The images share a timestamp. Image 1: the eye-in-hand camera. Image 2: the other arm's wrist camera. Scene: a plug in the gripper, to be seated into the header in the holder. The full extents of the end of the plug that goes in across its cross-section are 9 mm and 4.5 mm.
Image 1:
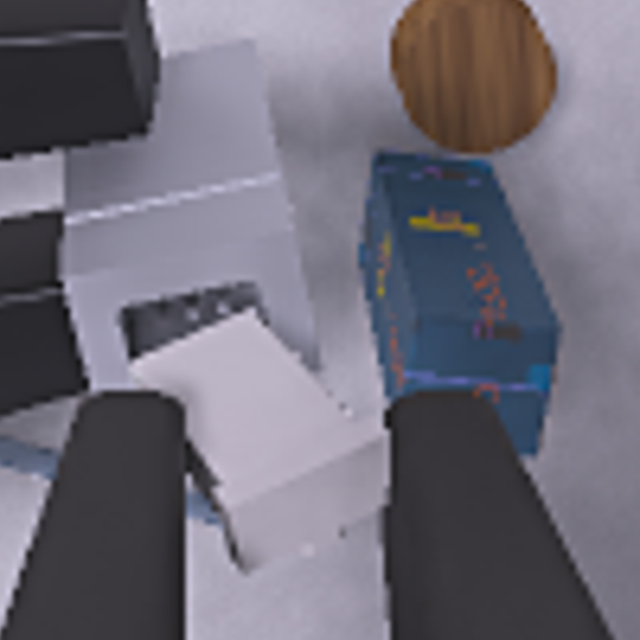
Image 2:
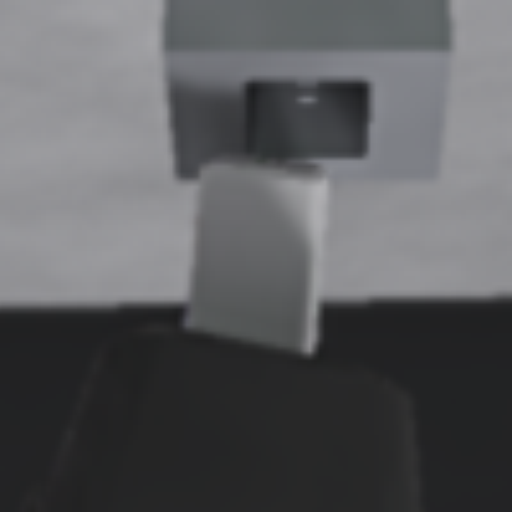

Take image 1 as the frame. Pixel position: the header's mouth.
[194, 325]

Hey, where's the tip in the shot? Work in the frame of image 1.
[195, 360]

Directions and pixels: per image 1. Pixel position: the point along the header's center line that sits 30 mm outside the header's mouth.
[221, 614]

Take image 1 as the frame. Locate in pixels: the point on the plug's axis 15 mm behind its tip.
[300, 484]

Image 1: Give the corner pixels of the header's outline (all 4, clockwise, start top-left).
[115, 308], [257, 278], [272, 342], [132, 371]

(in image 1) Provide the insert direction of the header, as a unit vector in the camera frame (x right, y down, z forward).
[-0.05, -0.43, 0.90]

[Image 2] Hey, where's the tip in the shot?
[267, 163]

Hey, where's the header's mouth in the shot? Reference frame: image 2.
[307, 120]

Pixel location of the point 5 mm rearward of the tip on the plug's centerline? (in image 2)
[254, 297]

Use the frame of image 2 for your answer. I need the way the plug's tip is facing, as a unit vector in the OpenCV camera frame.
[0.09, -0.98, 0.19]

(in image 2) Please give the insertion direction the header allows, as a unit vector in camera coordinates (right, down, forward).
[0.00, -0.85, 0.52]

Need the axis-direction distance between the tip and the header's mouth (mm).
1.8 mm

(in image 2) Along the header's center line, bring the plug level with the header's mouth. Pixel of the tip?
[267, 117]

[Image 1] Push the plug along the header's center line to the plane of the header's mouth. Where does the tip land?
[194, 346]

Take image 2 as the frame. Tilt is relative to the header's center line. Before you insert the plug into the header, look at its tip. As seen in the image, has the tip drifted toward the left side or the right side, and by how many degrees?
The right side, 5 degrees

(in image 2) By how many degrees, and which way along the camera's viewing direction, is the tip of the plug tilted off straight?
21° toward the camera

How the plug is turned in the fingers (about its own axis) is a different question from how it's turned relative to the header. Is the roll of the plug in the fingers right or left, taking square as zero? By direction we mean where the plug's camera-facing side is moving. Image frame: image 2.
Left

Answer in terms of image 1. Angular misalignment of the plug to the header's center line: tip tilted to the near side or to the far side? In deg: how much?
Near side, 3°

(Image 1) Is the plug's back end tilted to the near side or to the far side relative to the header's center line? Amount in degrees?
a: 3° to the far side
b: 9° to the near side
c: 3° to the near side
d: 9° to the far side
a
